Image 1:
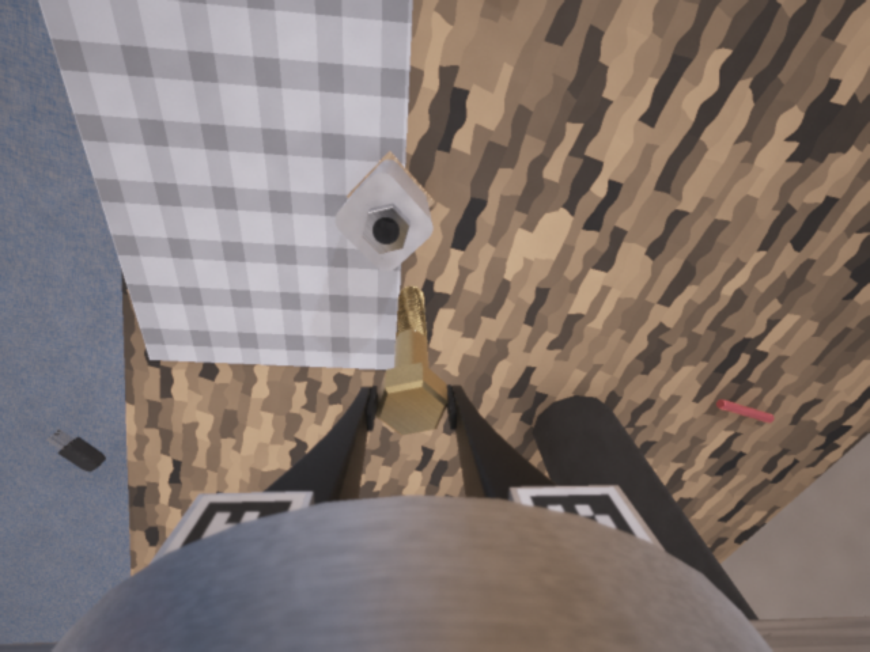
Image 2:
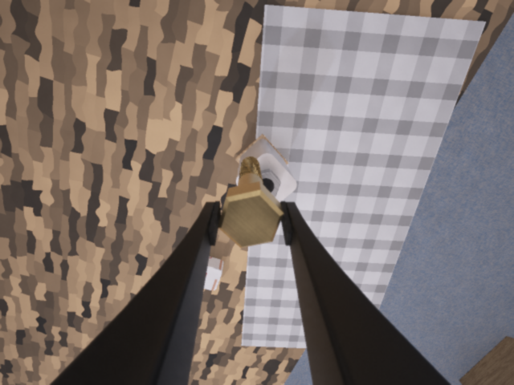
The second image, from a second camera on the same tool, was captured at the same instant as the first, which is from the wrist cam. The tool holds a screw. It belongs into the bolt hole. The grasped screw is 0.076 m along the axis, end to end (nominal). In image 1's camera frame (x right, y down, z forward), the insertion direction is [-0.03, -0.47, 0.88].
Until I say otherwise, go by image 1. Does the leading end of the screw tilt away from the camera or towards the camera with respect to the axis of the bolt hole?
towards
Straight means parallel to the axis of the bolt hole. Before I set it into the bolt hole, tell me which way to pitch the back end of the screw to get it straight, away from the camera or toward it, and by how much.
Toward the camera by 2°
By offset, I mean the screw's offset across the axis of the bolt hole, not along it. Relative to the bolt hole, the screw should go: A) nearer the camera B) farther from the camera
A
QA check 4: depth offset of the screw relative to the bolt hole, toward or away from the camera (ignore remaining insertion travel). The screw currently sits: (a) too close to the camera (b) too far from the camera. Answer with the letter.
b
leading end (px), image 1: (410, 297)
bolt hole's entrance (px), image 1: (386, 231)
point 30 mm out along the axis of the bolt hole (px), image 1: (382, 249)
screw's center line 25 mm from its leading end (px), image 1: (411, 324)
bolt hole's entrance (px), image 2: (265, 186)
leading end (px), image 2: (250, 165)
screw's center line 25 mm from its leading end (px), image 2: (250, 176)
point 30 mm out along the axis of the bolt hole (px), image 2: (268, 202)
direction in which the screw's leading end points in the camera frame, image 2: [0.00, -0.35, 0.94]
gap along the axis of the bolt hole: 26.1 mm
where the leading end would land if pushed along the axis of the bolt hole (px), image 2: (250, 156)
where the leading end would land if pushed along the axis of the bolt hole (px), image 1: (410, 276)
